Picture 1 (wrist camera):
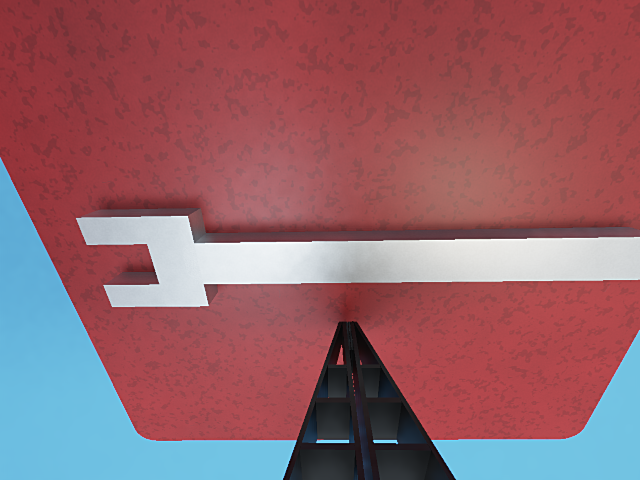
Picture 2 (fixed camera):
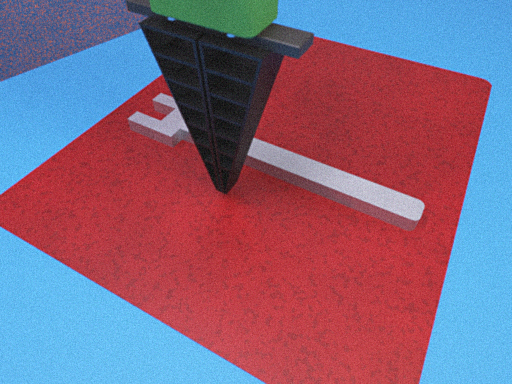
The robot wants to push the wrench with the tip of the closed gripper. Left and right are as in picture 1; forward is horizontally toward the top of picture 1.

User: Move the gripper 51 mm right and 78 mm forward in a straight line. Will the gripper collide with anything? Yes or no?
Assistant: Yes
